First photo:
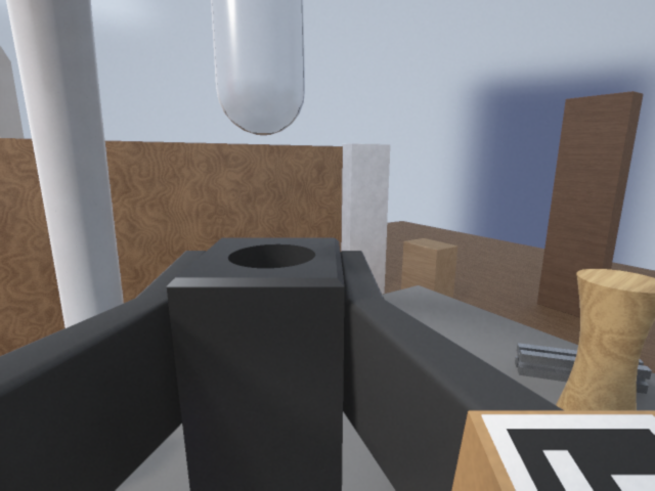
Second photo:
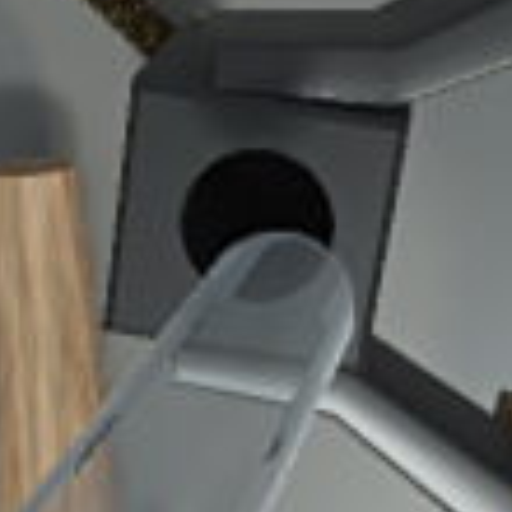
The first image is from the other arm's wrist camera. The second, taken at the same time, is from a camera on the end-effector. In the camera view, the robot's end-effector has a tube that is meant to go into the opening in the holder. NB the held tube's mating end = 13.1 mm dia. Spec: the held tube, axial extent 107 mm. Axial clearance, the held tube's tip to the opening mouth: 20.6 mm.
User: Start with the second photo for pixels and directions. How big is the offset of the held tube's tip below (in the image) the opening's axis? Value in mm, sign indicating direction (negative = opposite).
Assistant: 1
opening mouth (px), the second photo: (256,226)
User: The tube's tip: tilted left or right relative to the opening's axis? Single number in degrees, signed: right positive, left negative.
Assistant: 5.7
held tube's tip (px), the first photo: (263,134)
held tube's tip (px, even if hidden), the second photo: (290,290)
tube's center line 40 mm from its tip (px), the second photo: (192,448)
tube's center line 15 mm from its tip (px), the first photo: (258,28)
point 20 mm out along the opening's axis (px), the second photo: (237,280)
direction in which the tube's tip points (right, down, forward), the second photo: [0.22, -0.41, 0.89]
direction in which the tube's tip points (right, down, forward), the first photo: [0.01, 0.99, 0.16]
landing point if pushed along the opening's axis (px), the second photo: (304,234)
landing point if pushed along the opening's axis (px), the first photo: (268,262)
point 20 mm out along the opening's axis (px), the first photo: (267,138)
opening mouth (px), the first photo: (272,254)
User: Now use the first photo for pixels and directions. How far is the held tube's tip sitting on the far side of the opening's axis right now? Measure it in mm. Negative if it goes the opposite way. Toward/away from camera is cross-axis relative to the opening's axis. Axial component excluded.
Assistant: -5
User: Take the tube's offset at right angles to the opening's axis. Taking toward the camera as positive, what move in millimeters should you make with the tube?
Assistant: -5 mm
